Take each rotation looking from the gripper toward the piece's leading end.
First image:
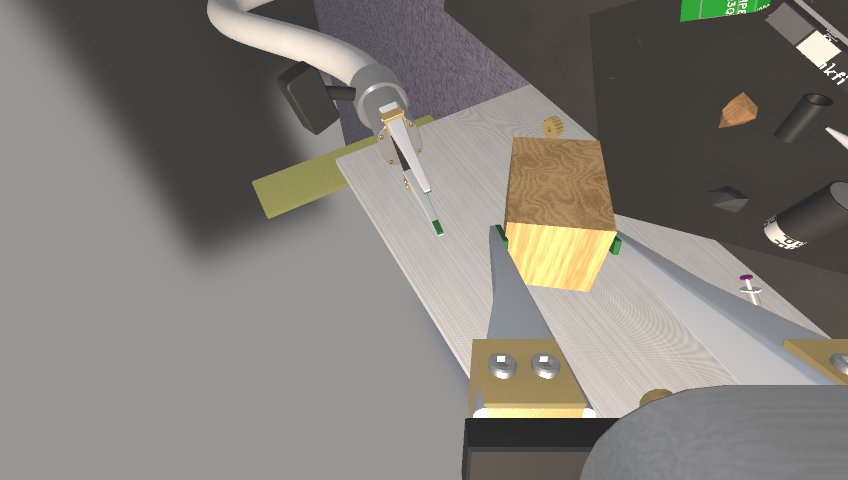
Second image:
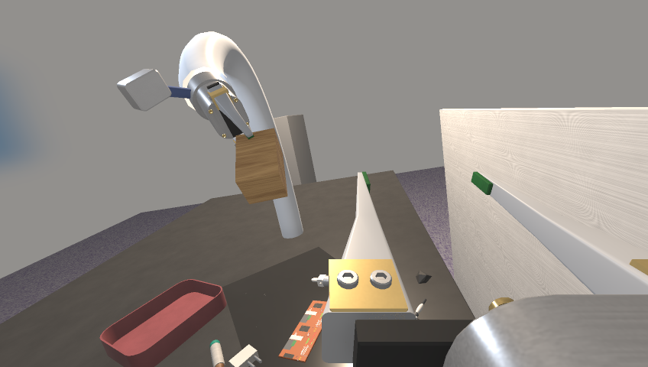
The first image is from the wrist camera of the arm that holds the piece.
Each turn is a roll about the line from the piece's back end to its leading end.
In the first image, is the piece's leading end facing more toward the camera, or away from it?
away

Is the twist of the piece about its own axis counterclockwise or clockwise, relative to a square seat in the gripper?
counterclockwise

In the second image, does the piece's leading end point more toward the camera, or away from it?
toward
